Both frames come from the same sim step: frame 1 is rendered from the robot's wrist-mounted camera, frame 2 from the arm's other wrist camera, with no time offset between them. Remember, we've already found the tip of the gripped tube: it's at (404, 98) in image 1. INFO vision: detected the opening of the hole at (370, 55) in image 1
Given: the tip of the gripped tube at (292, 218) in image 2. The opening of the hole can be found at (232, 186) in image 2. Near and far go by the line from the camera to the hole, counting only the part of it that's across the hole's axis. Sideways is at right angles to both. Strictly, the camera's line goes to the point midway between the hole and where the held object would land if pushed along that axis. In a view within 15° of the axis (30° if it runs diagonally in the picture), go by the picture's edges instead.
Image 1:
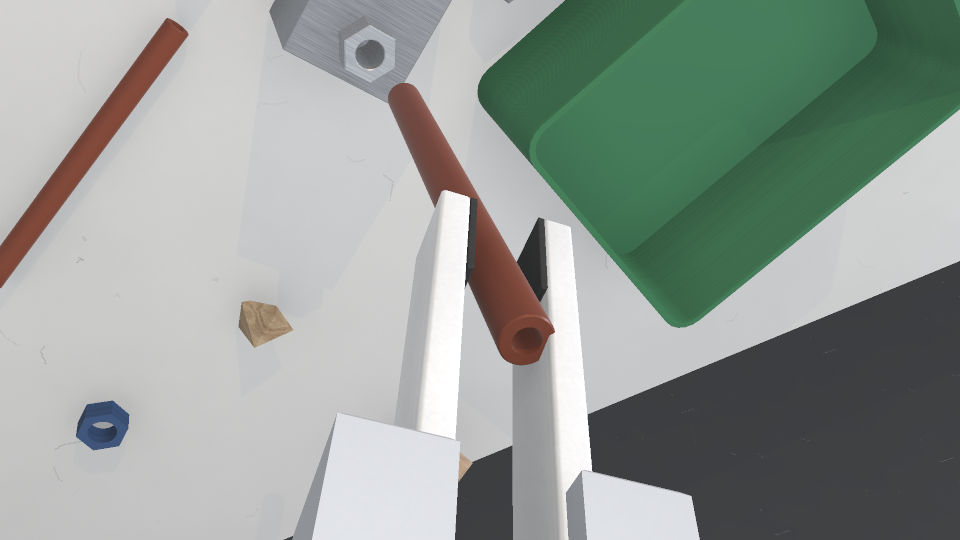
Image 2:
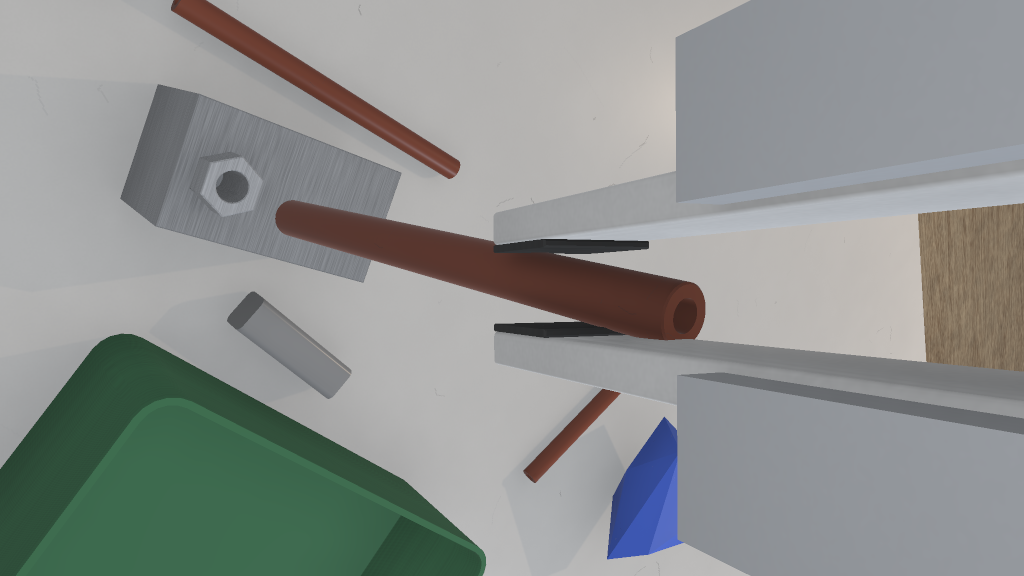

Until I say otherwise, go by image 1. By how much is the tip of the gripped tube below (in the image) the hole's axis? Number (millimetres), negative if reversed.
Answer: -0.7
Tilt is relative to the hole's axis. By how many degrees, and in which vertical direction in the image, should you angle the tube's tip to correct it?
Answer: 3° up
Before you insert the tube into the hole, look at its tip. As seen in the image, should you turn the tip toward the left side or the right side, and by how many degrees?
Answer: The left side, 4 degrees
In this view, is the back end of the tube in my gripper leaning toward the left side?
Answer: Yes
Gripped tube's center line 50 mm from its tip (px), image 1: (435, 160)
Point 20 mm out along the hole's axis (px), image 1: (382, 74)
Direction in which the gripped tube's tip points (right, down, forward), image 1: [-0.22, -0.47, 0.86]
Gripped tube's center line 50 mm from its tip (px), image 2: (389, 242)
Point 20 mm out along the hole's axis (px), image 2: (255, 198)
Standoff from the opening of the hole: 45.2 mm
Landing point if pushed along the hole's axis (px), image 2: (236, 190)
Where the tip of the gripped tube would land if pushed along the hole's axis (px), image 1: (373, 52)
